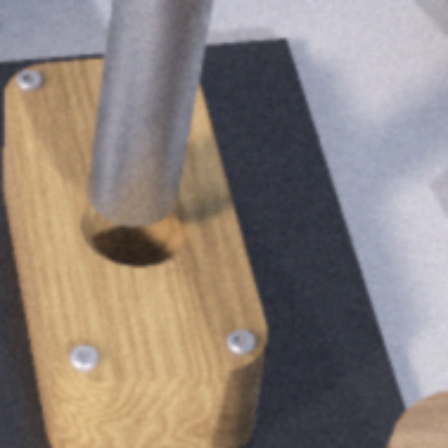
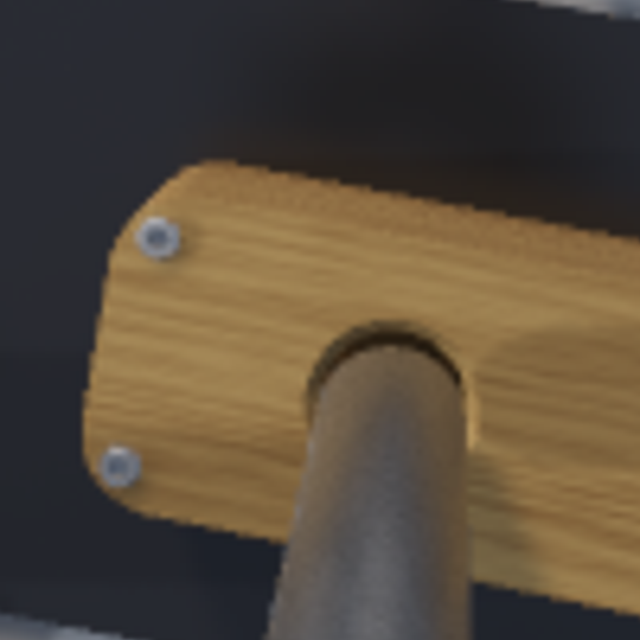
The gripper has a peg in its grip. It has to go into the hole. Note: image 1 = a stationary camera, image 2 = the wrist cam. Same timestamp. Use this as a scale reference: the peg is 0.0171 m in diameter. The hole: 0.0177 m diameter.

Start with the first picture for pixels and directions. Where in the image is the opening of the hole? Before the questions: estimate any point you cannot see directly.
(137, 225)
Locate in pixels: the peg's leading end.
(130, 200)
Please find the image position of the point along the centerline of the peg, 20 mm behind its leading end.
(143, 123)
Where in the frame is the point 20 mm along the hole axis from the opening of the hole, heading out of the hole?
(142, 151)
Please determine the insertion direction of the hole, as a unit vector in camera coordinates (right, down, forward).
[-0.01, 0.69, 0.72]
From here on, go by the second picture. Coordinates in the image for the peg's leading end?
(392, 412)
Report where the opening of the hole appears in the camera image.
(392, 406)
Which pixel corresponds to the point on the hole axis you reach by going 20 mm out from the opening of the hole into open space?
(386, 464)
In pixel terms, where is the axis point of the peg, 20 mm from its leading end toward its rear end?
(384, 485)
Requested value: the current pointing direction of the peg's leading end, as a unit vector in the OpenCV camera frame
[0.08, -0.12, 0.99]
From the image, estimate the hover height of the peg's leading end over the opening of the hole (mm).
7.2
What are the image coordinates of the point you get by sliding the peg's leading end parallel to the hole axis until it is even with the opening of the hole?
(393, 393)
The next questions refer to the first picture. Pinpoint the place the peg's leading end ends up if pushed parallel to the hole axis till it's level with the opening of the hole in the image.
(128, 226)
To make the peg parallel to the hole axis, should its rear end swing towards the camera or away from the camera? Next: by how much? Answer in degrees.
1° towards
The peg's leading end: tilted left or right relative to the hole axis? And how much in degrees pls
3° left
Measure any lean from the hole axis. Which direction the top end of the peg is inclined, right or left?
It is inclined to the right.
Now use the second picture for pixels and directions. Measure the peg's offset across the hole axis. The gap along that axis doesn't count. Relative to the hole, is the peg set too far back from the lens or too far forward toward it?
Too far forward toward the lens, 1.6 mm.
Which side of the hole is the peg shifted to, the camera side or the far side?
The camera side, 1.6 mm.
